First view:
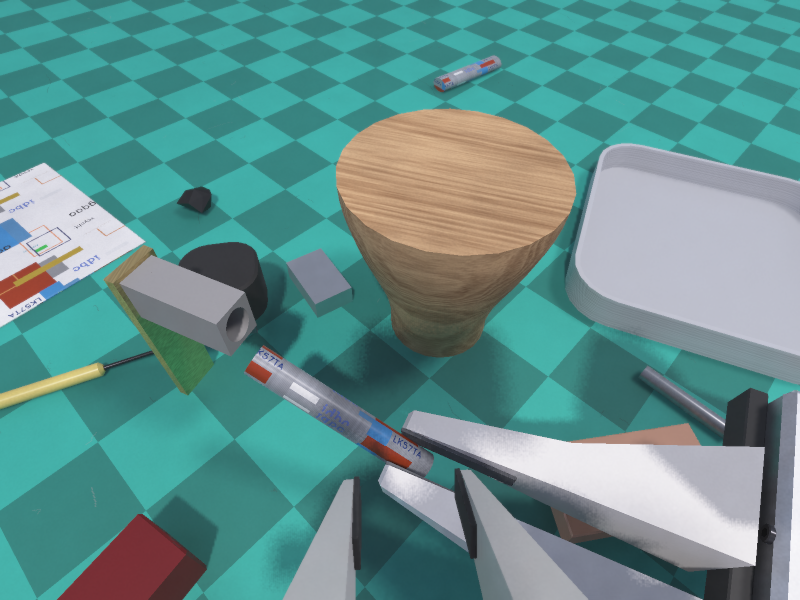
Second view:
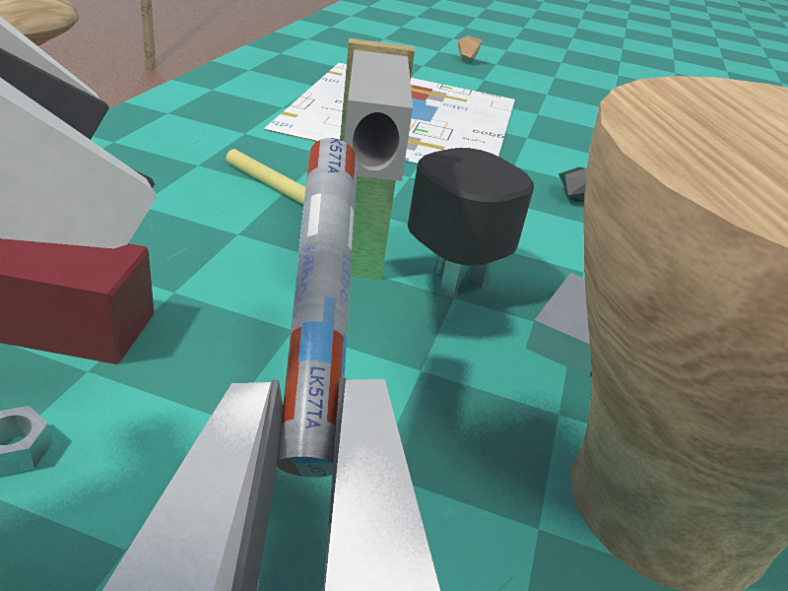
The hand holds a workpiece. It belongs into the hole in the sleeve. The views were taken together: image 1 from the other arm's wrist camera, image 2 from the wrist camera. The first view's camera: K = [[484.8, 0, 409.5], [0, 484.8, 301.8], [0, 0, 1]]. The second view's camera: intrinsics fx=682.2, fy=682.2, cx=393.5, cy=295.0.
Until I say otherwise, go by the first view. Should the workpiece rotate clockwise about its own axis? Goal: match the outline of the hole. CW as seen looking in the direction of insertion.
yes
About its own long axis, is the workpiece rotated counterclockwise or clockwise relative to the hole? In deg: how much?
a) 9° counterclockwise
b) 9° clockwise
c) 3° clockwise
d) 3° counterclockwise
a
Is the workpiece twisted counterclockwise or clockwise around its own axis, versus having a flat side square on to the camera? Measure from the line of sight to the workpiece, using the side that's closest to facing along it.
clockwise
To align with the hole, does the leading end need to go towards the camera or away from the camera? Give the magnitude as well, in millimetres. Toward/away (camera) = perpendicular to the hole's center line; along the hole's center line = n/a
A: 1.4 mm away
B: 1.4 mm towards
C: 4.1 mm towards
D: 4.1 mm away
D
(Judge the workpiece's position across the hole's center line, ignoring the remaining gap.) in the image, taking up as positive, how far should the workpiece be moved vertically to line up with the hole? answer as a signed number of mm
+7.9 mm
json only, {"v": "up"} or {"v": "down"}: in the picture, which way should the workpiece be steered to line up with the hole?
{"v": "up"}
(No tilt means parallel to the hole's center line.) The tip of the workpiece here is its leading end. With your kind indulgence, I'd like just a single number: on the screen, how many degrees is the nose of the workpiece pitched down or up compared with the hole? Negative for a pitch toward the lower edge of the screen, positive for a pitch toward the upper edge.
+10°
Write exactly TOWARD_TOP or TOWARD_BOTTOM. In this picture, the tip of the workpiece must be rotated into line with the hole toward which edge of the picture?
TOWARD_BOTTOM
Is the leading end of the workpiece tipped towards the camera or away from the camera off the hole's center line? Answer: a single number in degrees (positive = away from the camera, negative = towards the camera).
-25
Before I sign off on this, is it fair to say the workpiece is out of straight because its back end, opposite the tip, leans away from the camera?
Yes
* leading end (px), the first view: (253, 359)
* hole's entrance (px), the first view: (237, 324)
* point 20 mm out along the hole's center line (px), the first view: (290, 346)
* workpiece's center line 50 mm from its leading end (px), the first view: (387, 444)
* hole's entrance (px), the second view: (375, 142)
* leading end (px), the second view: (333, 159)
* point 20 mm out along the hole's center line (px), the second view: (375, 181)
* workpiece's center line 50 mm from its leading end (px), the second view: (314, 385)
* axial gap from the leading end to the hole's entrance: 12.7 mm
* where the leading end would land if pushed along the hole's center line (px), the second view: (336, 136)
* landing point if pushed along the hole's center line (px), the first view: (220, 344)
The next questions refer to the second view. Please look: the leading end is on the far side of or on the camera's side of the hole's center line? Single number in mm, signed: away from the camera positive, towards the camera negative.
-0.6
